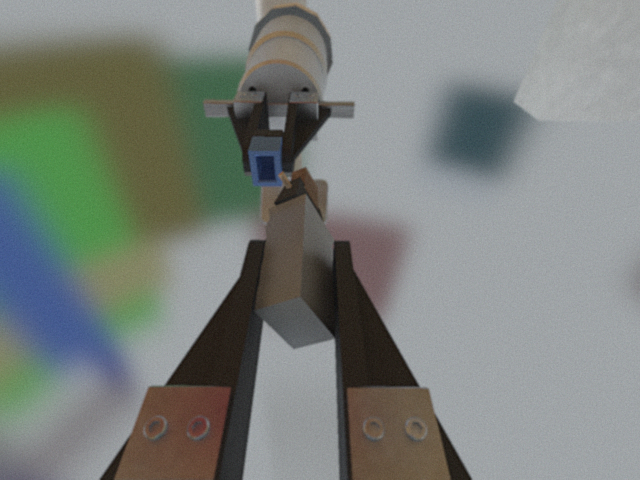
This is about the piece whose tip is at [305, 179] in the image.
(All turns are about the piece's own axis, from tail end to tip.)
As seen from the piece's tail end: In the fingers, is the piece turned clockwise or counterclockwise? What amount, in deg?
26.4° counterclockwise

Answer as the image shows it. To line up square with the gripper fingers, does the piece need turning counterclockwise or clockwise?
Clockwise

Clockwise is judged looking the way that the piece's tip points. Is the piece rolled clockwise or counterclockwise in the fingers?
Counterclockwise
